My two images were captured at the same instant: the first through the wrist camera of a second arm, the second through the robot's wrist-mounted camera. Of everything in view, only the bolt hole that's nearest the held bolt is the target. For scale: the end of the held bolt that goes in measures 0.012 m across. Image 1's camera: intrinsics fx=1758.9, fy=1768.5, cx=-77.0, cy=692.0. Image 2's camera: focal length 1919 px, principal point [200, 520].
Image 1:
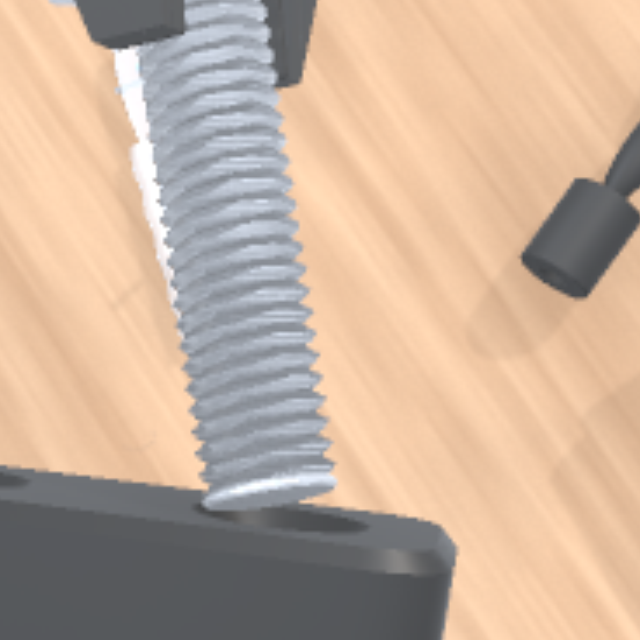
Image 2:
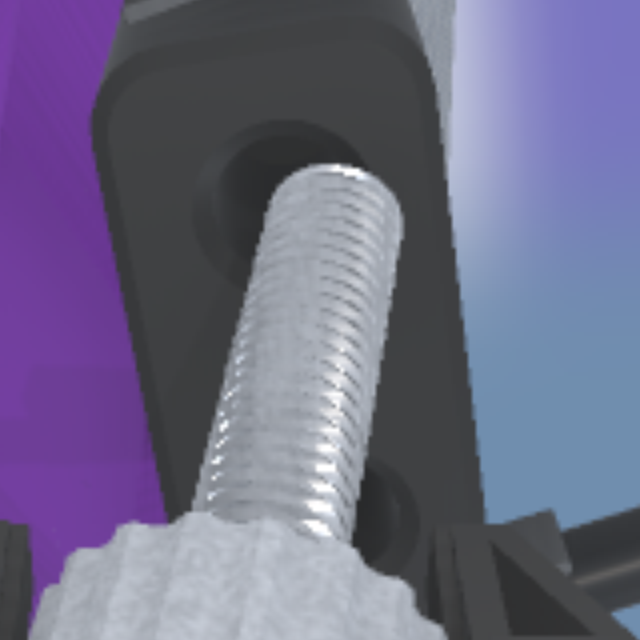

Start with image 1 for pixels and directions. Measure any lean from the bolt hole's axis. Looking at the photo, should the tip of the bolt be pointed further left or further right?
It should be pointed further left.
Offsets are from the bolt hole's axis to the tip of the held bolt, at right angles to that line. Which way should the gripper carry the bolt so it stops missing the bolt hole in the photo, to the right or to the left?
It should carry it to the right.
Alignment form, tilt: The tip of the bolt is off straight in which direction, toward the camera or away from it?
The tip is off straight by 14° toward the camera.
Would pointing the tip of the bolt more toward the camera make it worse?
Yes
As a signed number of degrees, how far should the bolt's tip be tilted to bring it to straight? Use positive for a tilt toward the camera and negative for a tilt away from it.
-14°
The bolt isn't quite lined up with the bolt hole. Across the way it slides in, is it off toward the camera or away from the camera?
toward
